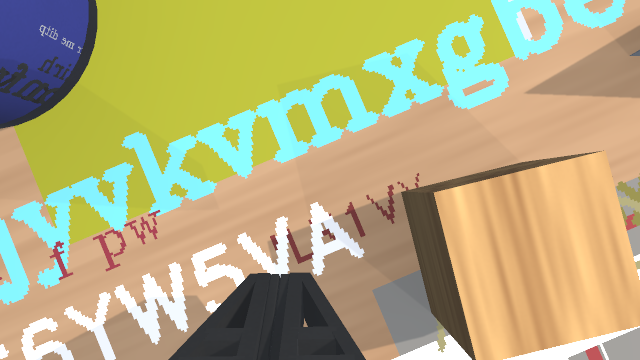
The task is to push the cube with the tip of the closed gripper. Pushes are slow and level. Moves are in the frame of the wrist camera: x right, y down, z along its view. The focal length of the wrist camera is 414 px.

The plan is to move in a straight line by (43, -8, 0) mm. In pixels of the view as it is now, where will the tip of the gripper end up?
(471, 255)

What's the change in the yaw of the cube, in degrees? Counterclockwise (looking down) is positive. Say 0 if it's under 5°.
0
